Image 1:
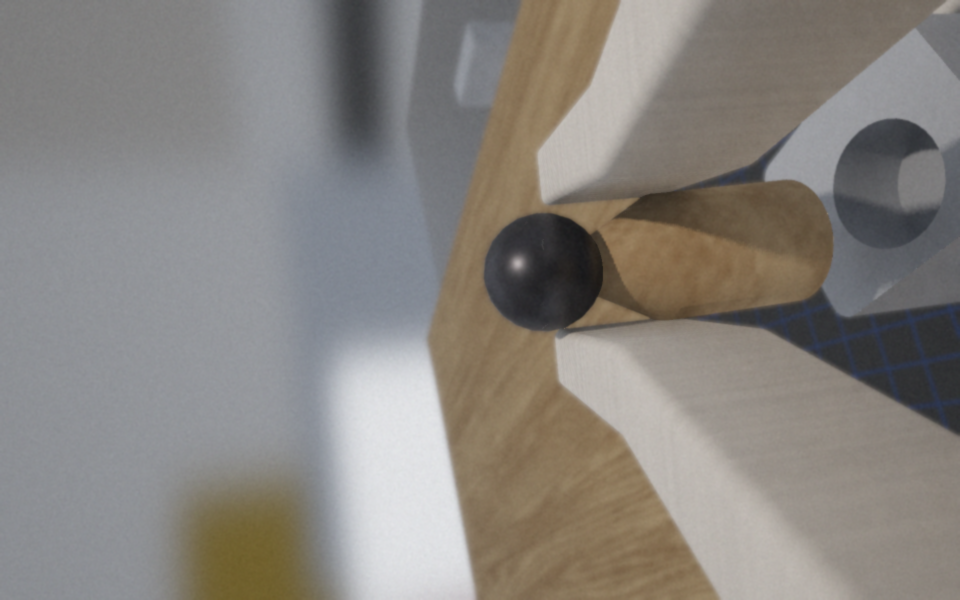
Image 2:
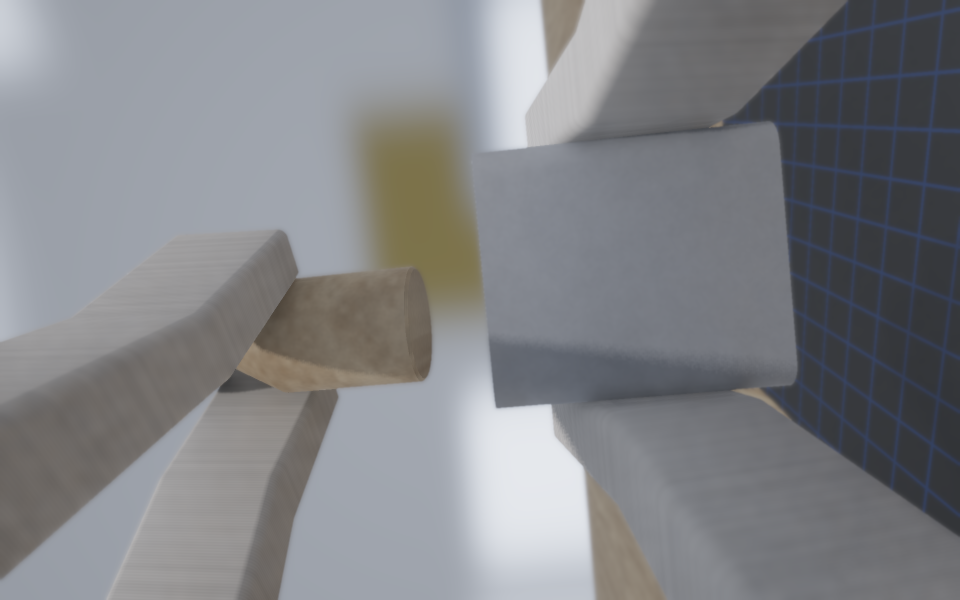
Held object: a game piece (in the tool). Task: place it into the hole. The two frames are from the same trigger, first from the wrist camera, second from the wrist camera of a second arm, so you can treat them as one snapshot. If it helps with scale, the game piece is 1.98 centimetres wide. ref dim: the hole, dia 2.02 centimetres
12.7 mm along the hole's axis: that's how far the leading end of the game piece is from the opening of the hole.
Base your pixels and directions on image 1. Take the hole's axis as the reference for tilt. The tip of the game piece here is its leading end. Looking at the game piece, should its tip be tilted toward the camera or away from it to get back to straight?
away
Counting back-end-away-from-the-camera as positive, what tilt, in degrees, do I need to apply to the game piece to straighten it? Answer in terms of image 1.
-1.9 degrees
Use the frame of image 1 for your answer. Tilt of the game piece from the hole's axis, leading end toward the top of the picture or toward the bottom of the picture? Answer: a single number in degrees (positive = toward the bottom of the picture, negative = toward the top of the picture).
-1.6
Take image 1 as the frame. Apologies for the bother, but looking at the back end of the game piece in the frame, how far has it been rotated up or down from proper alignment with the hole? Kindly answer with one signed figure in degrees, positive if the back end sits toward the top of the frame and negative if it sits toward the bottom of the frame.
-1.6°
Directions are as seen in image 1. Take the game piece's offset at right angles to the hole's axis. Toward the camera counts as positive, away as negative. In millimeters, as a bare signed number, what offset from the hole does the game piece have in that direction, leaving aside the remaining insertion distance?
-6
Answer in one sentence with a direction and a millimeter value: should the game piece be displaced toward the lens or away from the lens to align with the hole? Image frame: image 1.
It should be displaced 6 mm toward the lens.
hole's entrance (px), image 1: (883, 184)
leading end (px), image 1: (789, 240)
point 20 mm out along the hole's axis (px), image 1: (774, 193)
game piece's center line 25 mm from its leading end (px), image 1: (648, 258)
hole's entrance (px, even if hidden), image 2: (491, 302)
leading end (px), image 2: (421, 323)
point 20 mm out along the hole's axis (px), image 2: (364, 313)
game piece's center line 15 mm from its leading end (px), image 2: (336, 331)
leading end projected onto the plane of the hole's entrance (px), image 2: (495, 316)
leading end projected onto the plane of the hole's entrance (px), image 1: (854, 234)
